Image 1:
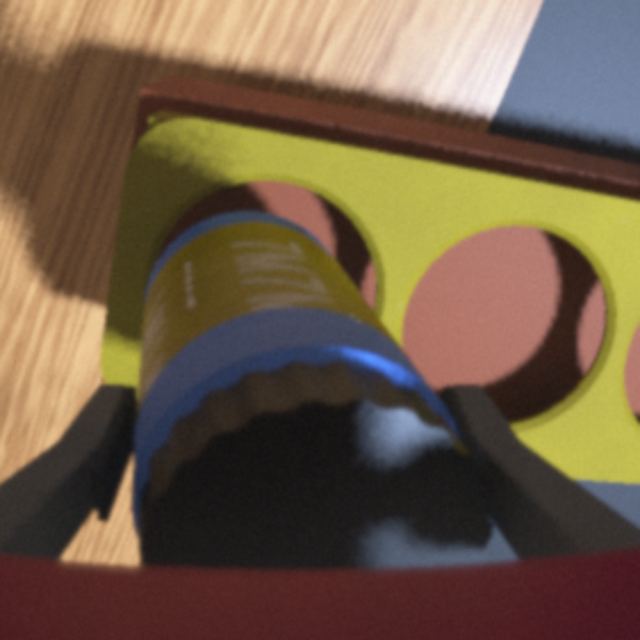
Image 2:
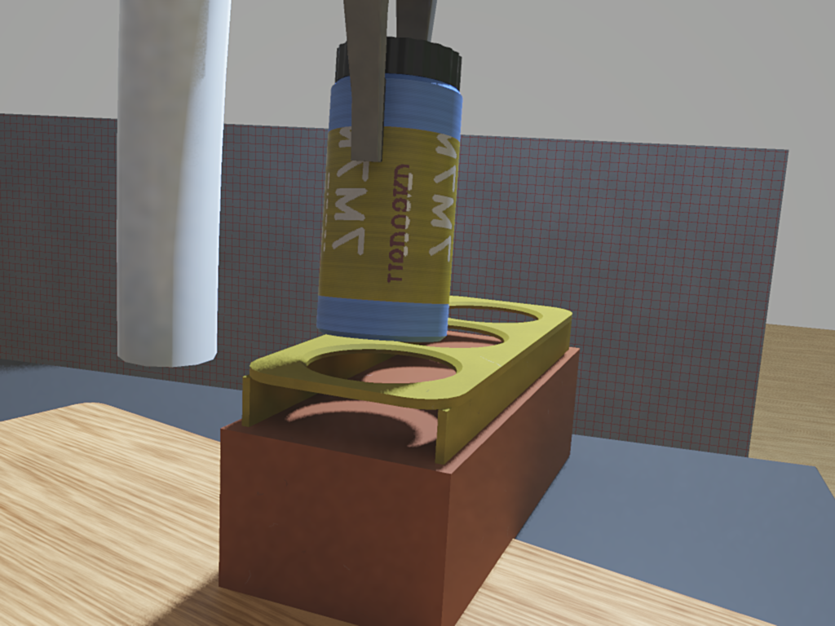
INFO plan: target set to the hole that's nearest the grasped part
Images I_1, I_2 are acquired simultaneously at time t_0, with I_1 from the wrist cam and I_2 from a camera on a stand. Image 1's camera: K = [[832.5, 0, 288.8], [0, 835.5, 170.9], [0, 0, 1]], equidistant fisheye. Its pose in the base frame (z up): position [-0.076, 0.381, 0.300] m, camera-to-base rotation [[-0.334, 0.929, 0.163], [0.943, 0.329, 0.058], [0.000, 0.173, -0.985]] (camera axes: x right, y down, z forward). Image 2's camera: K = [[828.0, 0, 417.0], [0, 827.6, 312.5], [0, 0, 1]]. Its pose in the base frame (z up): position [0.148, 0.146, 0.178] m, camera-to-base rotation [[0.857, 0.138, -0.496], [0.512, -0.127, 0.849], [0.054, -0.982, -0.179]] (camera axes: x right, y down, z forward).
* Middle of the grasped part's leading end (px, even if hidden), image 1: (245, 308)
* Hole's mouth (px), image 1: (264, 292)
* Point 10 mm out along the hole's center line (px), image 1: (263, 306)
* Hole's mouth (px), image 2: (382, 361)
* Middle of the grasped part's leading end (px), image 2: (381, 336)
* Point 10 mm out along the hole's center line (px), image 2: (383, 335)
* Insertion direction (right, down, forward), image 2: [-0.05, 0.98, 0.18]
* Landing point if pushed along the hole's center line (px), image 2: (380, 364)
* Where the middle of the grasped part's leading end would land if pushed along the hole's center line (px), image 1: (247, 294)

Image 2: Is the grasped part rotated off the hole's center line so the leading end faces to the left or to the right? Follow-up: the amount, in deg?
1 degree left

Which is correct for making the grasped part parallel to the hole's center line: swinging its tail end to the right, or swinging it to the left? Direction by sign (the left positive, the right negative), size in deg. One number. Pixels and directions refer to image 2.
1

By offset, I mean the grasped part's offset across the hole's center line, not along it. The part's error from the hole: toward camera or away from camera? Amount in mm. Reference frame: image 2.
Toward camera, 4.2 mm.

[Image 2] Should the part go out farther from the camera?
Yes

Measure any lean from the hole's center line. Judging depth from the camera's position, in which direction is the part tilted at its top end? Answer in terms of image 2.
Away from the camera's position
